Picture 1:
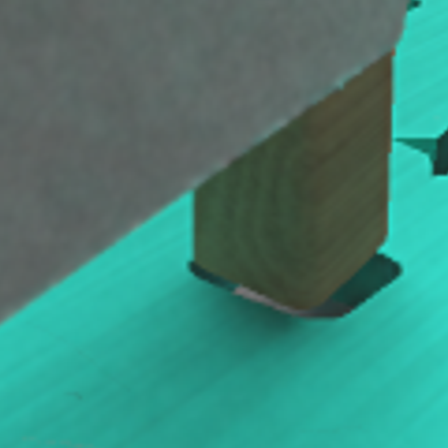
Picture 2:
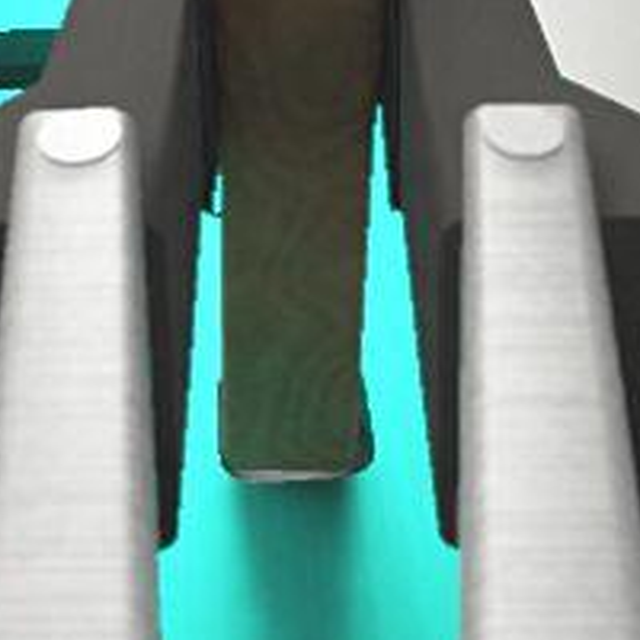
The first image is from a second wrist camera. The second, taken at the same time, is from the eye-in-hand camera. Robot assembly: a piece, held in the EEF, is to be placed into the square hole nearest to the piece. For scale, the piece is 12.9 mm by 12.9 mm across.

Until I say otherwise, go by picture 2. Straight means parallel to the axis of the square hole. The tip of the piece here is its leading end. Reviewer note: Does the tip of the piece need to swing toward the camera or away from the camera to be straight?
The tip needs to swing 14.3° toward the camera.
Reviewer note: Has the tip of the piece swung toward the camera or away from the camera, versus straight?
The tip has swung 14.3° away from the camera.
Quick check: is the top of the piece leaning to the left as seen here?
No.
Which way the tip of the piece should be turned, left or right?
It should be turned to the right.
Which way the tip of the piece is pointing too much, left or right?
It points too much to the left.
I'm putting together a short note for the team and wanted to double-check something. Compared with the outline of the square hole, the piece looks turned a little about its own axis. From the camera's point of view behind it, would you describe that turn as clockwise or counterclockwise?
Clockwise
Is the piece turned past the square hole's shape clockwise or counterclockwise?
clockwise
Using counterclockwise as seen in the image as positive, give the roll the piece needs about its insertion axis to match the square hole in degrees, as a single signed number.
3.8
